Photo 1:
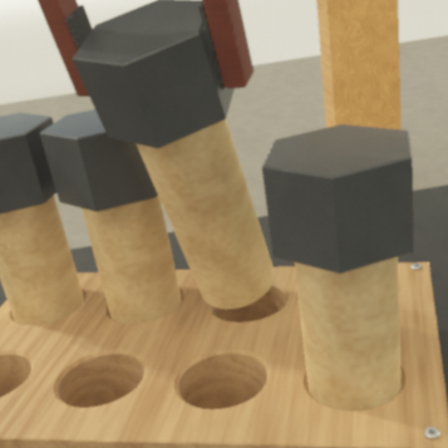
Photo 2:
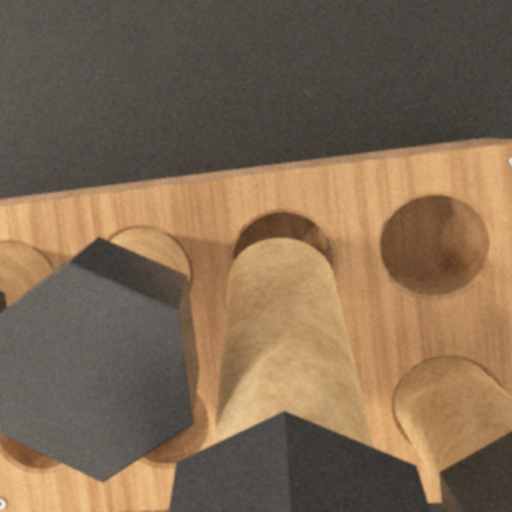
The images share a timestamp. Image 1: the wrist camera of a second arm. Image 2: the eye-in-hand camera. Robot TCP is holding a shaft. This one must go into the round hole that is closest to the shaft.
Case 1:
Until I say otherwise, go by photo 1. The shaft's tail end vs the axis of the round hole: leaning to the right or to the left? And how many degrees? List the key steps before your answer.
Tip at x=237, y=280
50 mm back along its center line: x=200, y=181
If it were straight, that would be at x=218, y=163
The difference has a component of 20.2 px to the left
At about 2.76 px/mm, that's 20.2 / 2.76 = 7.3 mm
Its tail end leans asin(7.3 / 50) = 8° that way, so its tip points to the right
=> left, 8°
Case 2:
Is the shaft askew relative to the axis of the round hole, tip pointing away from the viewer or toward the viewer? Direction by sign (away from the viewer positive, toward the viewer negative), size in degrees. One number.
13
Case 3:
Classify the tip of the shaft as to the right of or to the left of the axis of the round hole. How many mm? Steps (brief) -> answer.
Tip at x=237, y=280, round hole at x=248, y=299
Gap along the axis ≈ 11.7 mm
Pushed straight in, it lands at x=241, y=305
Its miss has a component of 7.8 px to the left
Scale that way ≈ 2.4 px/mm
Offset = 7.8 / 2.4 = 3.2 mm
=> left, 3.2 mm
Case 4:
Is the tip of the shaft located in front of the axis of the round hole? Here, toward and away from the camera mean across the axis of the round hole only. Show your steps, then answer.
Photo 1: tip at x=237, y=280, round hole at x=248, y=299
Photo 2: tip at x=280, y=284, round hole at x=282, y=261
Let g be the gap along the axis, d the offset away from photo 1's camera, and s the offset to the right in photo 1
s ≈ -3.3 mm
In photo 1 it looks 8.3 mm out along the axis: 0.86 g + 0.5 d = 8.3
In photo 2 it looks 6.0 mm out along the axis: 0.24 g - 0.97 d + 0.03 s = 6.0
Solving: g = 11.6 mm, d = -3.4 mm
=> yes
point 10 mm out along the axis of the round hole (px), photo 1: x=245, y=279
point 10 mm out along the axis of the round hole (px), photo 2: x=285, y=268
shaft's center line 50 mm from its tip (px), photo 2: x=288, y=398
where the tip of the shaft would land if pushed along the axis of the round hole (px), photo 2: x=276, y=274
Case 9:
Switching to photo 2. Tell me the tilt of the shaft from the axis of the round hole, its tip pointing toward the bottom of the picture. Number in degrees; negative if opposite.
-16
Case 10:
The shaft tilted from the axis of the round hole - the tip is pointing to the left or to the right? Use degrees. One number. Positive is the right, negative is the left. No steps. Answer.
3
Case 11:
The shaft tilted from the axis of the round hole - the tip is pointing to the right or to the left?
right
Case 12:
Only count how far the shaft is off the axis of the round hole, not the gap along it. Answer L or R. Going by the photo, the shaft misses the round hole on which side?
L
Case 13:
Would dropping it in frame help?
No
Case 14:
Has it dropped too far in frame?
Yes
